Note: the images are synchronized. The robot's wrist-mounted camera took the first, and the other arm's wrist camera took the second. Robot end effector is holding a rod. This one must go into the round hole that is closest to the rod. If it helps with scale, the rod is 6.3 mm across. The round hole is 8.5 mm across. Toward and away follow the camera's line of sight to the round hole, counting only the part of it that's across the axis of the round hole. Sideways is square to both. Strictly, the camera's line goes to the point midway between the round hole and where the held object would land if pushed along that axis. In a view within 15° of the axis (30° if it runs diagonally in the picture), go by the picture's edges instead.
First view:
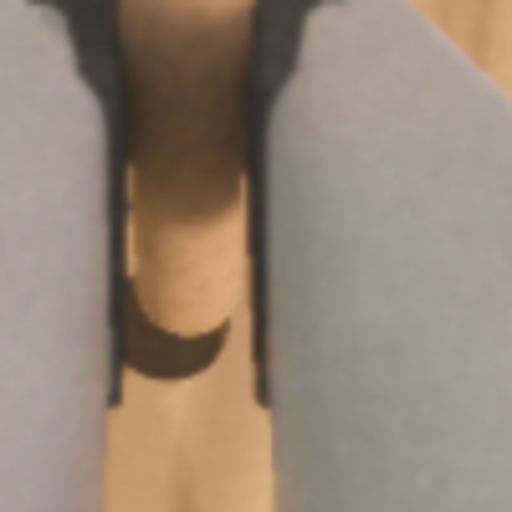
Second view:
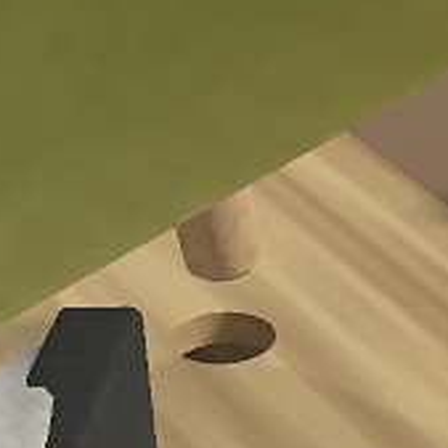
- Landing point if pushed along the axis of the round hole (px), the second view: x=230, y=339
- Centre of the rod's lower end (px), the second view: x=226, y=263
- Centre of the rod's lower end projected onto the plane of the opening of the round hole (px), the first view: x=168, y=328
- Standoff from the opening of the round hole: 6.9 mm
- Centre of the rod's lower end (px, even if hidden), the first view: x=187, y=290
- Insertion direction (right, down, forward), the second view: [-0.01, 0.86, 0.51]

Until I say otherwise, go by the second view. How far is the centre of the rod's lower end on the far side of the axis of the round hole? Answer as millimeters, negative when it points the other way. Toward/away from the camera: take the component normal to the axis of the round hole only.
-0.5

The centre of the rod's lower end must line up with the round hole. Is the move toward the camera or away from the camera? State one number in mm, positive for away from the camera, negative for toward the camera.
0.5
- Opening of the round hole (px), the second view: x=223, y=337
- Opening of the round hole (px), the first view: x=164, y=317
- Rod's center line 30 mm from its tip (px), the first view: x=186, y=71

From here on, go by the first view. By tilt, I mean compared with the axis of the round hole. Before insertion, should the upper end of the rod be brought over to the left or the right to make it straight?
right

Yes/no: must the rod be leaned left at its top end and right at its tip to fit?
no
